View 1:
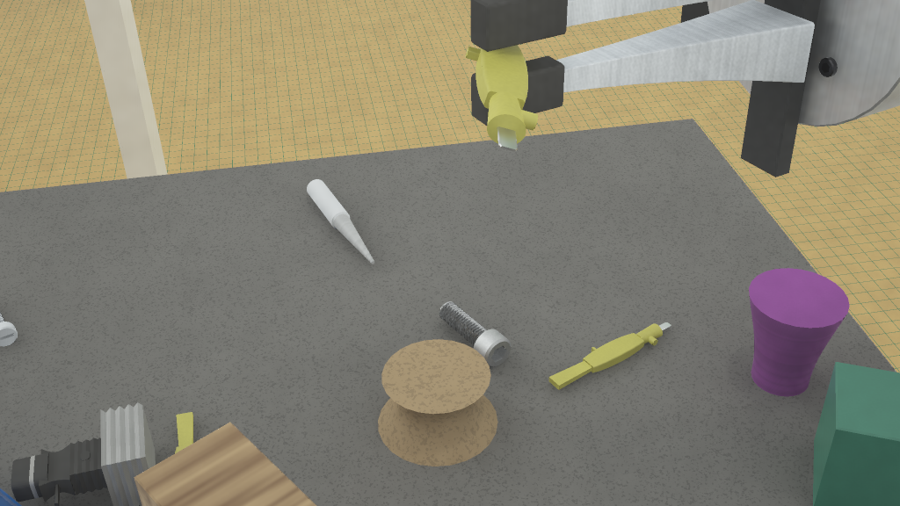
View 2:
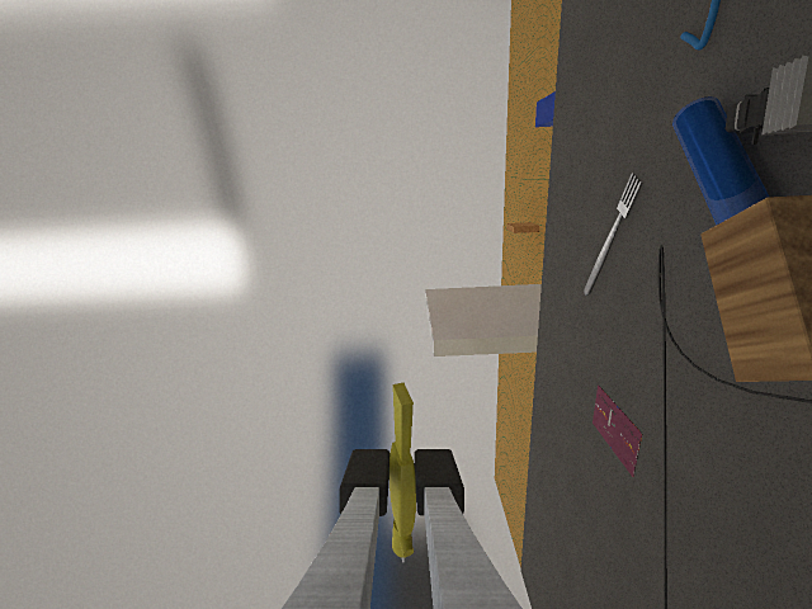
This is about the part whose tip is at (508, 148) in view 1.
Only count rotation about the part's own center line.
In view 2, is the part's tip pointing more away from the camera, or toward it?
Away
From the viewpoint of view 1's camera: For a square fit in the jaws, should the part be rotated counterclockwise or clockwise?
Counterclockwise
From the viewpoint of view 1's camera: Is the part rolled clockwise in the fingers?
Yes
